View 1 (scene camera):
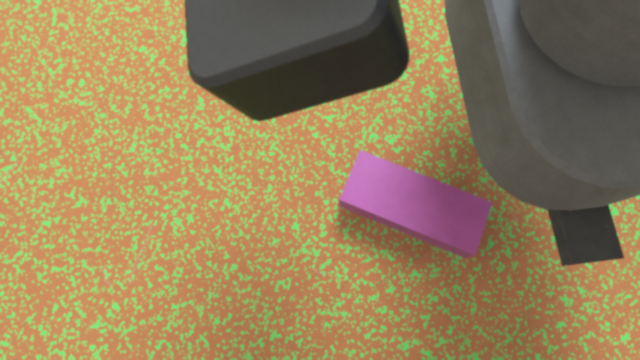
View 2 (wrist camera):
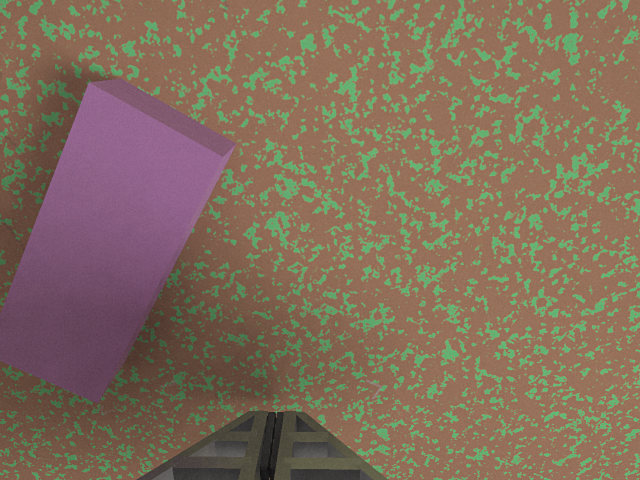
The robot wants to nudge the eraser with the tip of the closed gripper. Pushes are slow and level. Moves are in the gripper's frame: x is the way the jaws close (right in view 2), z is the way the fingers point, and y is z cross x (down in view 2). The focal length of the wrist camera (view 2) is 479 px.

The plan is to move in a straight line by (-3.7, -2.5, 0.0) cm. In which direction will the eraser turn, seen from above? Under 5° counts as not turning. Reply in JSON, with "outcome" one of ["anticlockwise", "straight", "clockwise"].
{"outcome": "clockwise"}
